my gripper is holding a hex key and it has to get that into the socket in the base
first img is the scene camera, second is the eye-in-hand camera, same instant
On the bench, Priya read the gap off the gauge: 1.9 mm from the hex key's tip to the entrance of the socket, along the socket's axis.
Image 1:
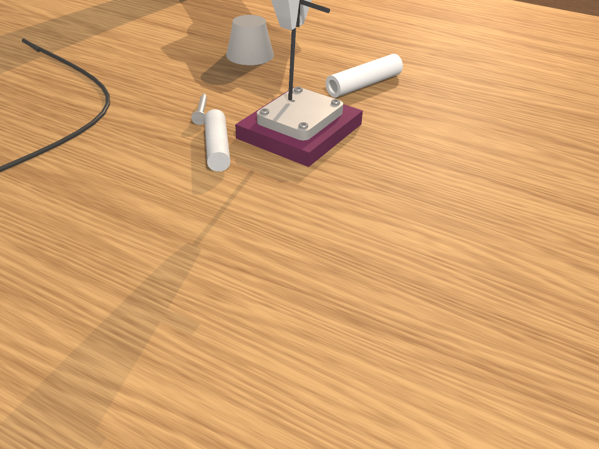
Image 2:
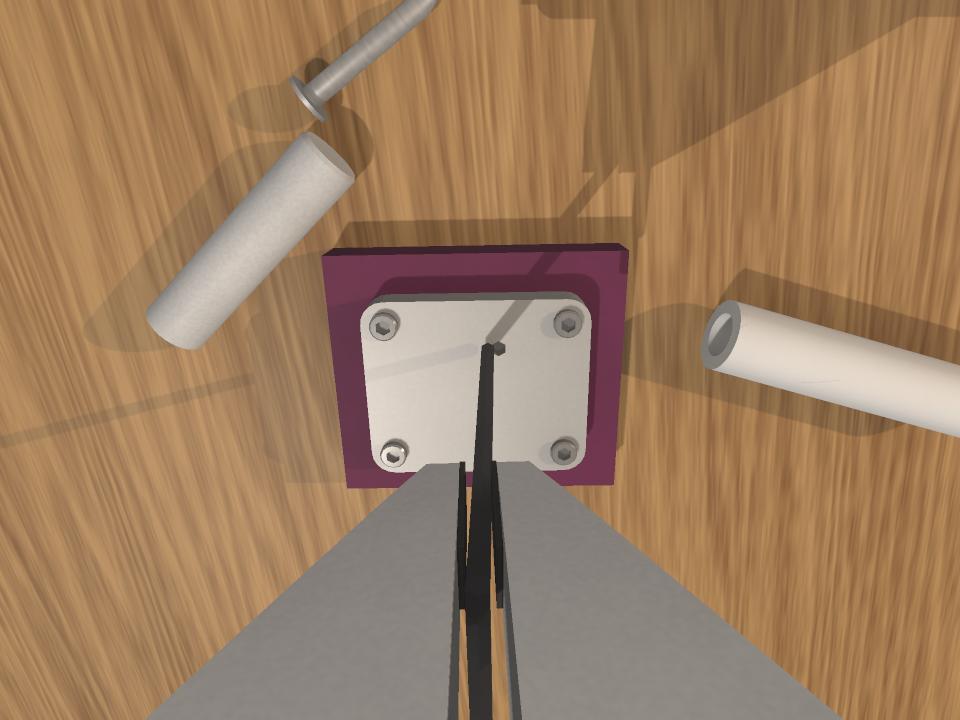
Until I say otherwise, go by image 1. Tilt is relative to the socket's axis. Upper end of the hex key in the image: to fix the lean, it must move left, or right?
left
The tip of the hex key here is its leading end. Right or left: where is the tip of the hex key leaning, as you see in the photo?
left
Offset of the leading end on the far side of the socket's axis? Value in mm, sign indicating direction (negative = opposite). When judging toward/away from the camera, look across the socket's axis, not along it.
-1.6
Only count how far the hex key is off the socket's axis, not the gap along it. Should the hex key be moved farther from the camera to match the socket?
Yes
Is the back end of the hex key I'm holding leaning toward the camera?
Yes.
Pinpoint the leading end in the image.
x=290, y=99
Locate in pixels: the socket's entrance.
x=292, y=100
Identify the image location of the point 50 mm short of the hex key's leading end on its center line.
x=293, y=33
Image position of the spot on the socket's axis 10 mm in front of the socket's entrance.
x=293, y=88
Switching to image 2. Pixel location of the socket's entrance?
x=498, y=348
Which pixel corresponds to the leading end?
x=487, y=348
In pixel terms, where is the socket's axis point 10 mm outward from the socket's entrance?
x=499, y=363
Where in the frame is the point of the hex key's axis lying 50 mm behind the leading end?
x=482, y=476
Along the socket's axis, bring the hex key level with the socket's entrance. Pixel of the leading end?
x=487, y=346
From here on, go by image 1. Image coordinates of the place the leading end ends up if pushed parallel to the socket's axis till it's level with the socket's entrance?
x=290, y=102
